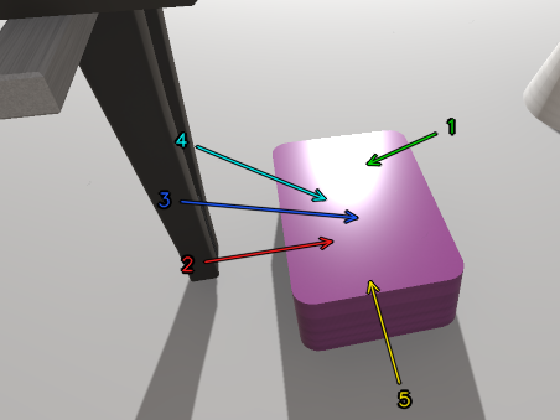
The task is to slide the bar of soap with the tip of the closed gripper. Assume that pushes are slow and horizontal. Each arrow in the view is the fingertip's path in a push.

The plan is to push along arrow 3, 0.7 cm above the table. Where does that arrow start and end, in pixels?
From (181, 201) to (356, 217)

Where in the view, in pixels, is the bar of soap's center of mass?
(358, 226)

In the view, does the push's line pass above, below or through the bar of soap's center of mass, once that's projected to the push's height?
Above it

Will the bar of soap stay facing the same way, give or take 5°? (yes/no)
no
